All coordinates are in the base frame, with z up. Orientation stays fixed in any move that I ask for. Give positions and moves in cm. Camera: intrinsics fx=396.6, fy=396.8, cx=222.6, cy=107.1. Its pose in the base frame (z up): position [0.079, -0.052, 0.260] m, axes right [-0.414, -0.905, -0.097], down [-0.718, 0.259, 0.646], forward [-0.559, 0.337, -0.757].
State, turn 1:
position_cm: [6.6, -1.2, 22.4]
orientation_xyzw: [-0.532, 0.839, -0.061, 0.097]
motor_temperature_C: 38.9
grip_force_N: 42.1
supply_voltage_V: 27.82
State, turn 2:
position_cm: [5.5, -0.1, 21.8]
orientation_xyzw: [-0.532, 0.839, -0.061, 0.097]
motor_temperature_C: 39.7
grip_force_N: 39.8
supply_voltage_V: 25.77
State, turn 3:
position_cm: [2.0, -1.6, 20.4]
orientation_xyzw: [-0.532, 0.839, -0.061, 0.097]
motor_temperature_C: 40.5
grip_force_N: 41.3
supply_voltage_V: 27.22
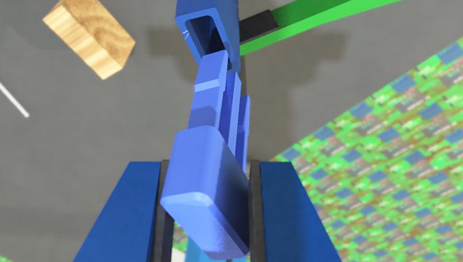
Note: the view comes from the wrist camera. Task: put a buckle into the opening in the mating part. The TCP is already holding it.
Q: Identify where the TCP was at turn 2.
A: [5.5, -0.1, 21.8]
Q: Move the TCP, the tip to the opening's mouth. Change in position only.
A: [0.8, 0.3, -0.7]
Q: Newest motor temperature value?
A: 40.5 C
